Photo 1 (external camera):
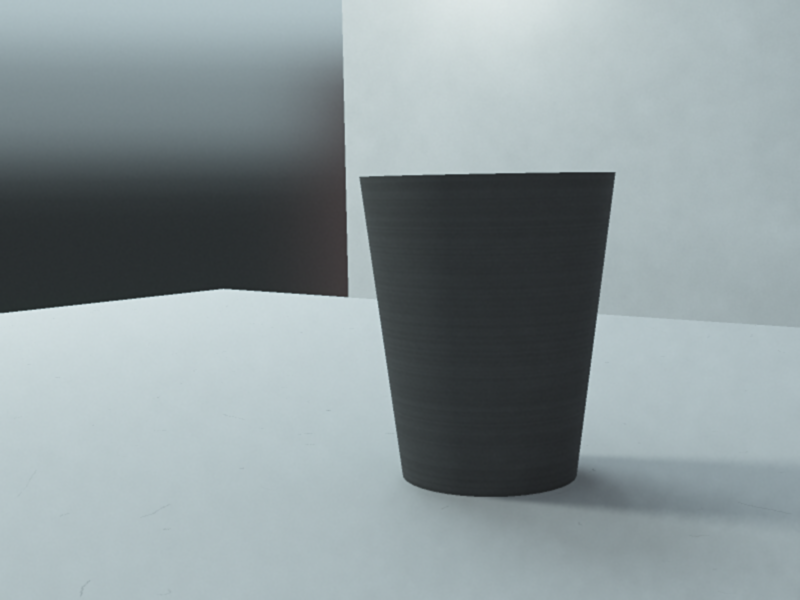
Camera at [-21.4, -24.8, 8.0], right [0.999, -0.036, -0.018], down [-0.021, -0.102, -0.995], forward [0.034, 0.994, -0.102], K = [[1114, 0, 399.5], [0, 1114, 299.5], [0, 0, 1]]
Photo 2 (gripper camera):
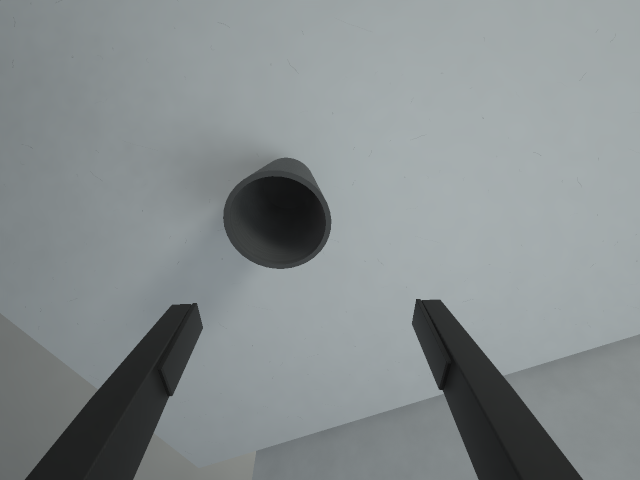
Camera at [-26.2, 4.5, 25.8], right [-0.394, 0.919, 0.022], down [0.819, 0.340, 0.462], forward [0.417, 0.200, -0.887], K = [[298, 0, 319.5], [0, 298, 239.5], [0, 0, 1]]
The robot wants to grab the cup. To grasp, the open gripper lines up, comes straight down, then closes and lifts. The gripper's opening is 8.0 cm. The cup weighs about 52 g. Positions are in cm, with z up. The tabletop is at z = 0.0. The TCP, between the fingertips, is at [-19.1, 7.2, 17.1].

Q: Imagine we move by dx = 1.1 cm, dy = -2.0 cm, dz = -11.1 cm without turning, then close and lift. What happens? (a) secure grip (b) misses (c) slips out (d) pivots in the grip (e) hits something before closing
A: a

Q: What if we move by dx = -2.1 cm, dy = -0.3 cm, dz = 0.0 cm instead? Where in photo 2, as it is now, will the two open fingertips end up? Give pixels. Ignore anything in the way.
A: [204, 268] and [436, 264]

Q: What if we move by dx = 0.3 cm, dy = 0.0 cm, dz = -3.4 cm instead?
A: [222, 271] and [388, 268]
